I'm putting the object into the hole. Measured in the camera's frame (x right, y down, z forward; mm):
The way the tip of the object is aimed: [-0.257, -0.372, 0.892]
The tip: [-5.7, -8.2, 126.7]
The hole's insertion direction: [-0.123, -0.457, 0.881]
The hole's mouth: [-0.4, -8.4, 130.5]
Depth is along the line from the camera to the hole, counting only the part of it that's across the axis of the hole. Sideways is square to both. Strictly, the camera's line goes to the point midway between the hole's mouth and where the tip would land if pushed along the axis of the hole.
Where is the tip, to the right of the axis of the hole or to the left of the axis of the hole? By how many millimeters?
5.2 mm left

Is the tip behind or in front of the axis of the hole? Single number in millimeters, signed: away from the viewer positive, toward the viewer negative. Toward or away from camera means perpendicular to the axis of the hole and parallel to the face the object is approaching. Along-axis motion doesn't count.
-2.8

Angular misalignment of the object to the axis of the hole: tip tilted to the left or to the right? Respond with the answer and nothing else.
left

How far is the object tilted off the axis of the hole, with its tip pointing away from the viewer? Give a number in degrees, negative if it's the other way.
3
